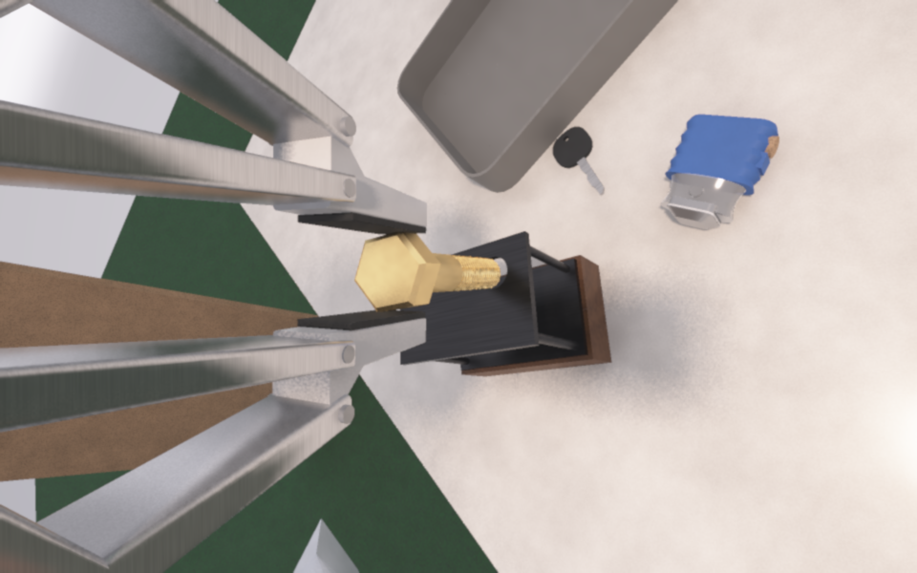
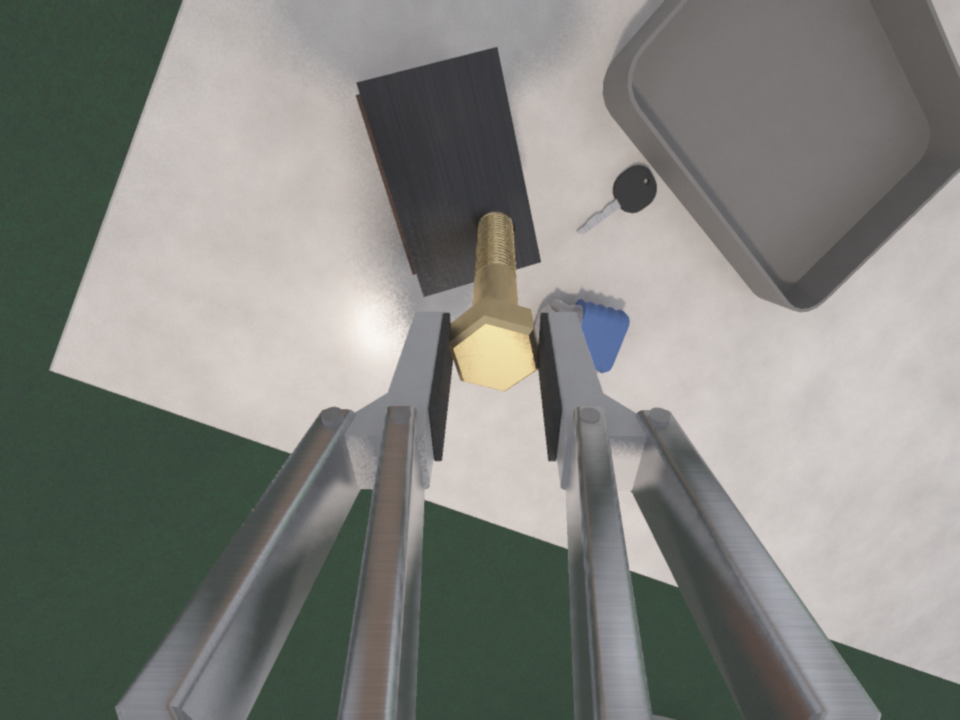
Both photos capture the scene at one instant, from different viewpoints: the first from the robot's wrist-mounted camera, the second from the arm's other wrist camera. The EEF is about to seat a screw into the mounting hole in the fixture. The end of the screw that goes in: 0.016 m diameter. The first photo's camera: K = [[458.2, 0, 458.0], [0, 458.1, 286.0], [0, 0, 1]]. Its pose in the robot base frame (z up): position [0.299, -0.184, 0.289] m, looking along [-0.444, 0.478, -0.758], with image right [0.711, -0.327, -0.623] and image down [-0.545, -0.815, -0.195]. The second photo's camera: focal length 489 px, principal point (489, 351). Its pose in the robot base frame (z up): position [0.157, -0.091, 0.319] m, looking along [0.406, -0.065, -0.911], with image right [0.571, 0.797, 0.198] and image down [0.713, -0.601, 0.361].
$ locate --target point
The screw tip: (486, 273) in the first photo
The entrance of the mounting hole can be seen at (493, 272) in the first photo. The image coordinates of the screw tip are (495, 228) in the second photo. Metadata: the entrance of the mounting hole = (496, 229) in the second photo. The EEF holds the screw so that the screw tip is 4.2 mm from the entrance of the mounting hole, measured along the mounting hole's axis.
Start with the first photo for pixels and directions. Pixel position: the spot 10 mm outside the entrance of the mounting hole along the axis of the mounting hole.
(481, 268)

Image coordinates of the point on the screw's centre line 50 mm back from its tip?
(444, 272)

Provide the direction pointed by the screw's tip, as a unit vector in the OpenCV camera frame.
[0.41, -0.02, 0.91]

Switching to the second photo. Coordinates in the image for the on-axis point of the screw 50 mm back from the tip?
(495, 284)

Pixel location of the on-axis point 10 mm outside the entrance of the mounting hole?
(501, 232)

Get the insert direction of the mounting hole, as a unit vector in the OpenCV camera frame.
[-0.20, -0.36, 0.91]

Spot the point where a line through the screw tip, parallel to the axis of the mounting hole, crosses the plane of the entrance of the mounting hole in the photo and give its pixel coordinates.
(493, 227)

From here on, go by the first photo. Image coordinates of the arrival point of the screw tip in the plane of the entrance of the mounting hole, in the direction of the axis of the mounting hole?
(491, 275)

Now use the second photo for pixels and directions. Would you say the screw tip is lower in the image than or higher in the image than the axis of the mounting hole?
higher

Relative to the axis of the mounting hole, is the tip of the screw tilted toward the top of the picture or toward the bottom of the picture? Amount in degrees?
up, 15.7 degrees

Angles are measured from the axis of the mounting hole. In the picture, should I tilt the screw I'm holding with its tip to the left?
Yes

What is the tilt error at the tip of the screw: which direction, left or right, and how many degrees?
Right, 11.5°

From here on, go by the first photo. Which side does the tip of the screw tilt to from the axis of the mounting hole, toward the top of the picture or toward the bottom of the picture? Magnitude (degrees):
up, 6.8 degrees
